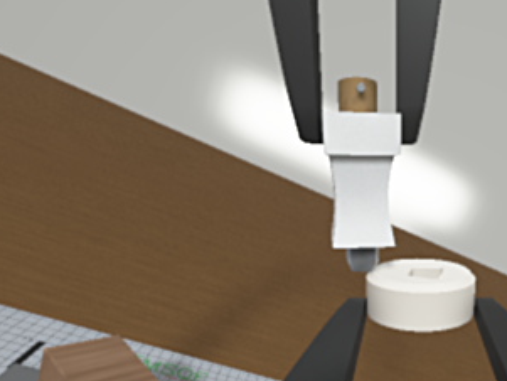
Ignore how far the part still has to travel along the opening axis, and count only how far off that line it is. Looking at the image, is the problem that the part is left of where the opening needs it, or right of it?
It's left of it.
